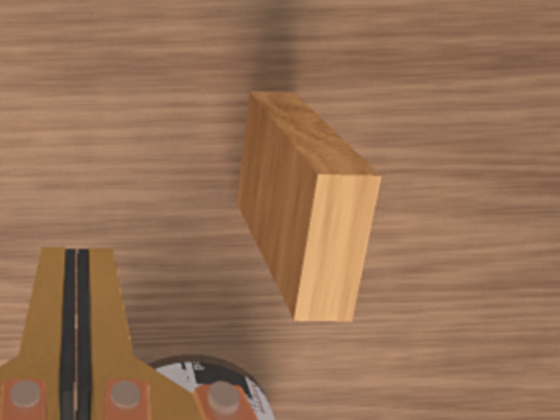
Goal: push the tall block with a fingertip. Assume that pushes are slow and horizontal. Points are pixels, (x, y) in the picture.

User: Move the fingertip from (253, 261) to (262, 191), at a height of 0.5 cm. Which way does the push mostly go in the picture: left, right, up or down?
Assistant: up

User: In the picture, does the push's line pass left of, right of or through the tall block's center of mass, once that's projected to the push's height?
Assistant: Through it

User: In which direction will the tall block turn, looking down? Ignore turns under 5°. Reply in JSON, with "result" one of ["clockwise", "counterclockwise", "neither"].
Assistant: {"result": "neither"}
